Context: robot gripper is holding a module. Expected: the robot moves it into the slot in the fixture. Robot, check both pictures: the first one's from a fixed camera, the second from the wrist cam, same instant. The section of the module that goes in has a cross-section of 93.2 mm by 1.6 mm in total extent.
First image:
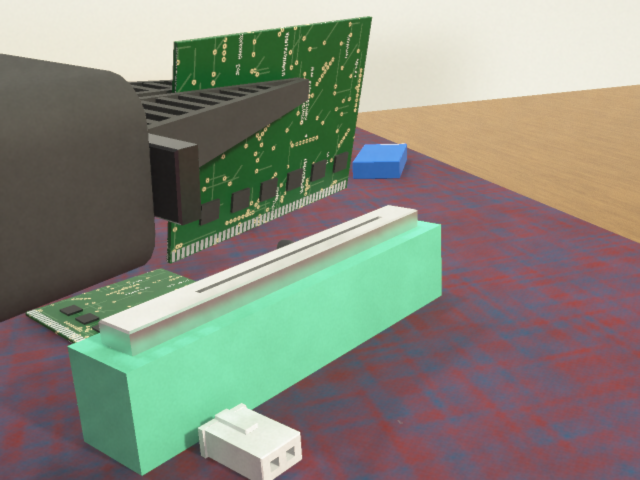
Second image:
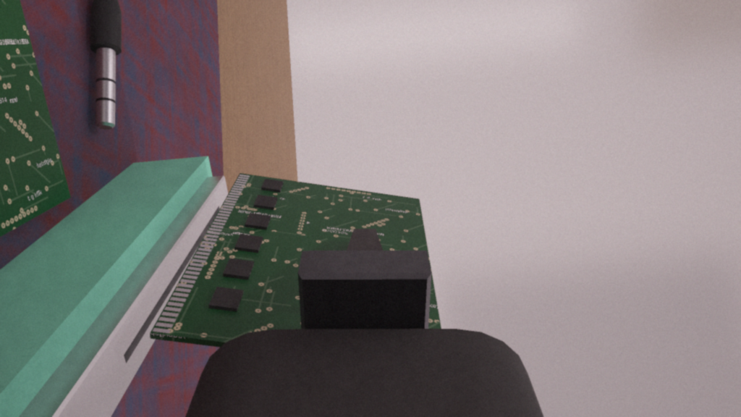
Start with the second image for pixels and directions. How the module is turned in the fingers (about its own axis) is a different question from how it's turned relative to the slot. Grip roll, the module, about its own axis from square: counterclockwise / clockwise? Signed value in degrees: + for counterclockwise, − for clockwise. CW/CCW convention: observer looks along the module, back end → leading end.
0
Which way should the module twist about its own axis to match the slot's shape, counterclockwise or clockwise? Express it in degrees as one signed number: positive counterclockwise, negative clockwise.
-4
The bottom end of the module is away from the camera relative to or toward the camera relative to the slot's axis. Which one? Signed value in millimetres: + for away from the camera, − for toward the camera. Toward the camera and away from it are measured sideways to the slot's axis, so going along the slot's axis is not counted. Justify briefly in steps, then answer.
The second image: leading end at (205, 235), slot at (183, 265)
The first image: leading end at (268, 220), slot at (301, 249)
Let g be the gap along the axis, d the offset away from the second image's camera, and s the offset downward in the second image
s ≈ -8.4 mm
In the second image it looks 6.6 mm out along the axis: 0.94 g + 0.34 d + 0.01 s = 6.6
In the first image it looks -10.7 mm across the axis (right is positive): 0.93 d + 0.37 s = -10.7
Solving: g = 10.1 mm, d = -8.2 mm
So: -8.2
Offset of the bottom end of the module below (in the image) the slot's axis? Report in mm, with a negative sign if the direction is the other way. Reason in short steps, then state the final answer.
Leading end at (205, 235), slot at (183, 265)
Gap along the axis ≈ 10.0 mm
Pushed straight in, it lands at (172, 238)
Its miss has a component of 27.8 px up in the image
Scale that way ≈ 3.33 px/mm
Offset = 27.8 / 3.33 = 8.3 mm
So: -8.3
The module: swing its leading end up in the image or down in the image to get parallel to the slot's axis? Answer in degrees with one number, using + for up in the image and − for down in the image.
-13
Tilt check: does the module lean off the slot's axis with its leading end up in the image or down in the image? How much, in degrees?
Up, 13°
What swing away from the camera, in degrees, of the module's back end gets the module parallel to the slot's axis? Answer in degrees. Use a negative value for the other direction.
-5
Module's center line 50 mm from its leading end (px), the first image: (282, 81)
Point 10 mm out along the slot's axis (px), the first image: (299, 222)
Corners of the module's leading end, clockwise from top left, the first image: (172, 259), (340, 188), (343, 189), (175, 261)
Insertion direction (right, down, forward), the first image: [0.05, 0.95, 0.30]
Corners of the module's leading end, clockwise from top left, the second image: (238, 175), (237, 179), (153, 331), (153, 326)
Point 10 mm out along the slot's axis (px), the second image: (216, 262)
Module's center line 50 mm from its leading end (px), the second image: (373, 258)
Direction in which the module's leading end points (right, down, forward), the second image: [-0.99, -0.14, -0.06]
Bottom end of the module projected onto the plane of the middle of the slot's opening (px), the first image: (270, 247)
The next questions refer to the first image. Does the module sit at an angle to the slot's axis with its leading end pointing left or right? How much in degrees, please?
Left, 10°
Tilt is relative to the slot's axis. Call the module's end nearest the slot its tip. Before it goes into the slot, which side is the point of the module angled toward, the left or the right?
It's angled toward the left.
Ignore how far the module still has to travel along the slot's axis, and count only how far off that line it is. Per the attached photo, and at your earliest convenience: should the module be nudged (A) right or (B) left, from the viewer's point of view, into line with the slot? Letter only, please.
A
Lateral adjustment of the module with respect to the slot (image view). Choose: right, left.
Right
